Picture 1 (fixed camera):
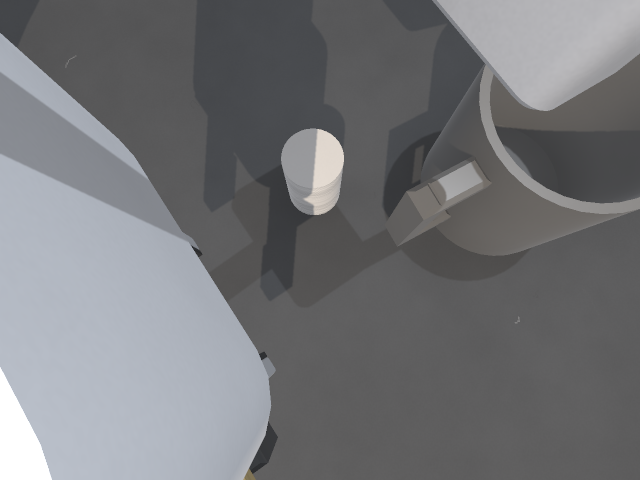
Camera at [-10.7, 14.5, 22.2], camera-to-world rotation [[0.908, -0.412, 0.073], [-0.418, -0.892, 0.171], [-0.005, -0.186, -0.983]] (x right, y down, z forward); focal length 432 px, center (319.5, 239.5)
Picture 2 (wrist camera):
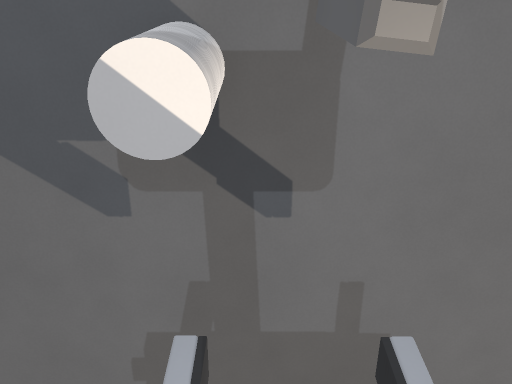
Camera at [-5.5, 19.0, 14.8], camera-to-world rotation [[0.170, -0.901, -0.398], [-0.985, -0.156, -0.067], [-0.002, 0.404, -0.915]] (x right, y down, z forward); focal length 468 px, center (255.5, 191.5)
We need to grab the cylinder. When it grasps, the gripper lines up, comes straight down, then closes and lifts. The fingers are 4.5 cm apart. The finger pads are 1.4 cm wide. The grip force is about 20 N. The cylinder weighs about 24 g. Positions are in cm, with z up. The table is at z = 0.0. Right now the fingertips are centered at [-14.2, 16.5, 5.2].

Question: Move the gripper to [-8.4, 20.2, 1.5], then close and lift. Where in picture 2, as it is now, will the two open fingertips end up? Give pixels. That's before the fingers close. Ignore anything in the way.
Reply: [119, 88] and [277, 89]

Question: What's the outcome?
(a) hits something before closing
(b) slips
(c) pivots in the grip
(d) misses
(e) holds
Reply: e

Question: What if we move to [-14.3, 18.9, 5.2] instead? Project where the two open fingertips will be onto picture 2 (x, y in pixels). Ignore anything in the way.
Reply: [118, 346] and [289, 347]

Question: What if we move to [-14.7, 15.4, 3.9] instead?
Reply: [247, 343] and [398, 344]

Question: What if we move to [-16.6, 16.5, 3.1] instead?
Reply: [204, 365] and [342, 366]

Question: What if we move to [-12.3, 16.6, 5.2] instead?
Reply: [213, 296] and [393, 297]

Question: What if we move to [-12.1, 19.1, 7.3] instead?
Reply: [84, 333] and [304, 335]
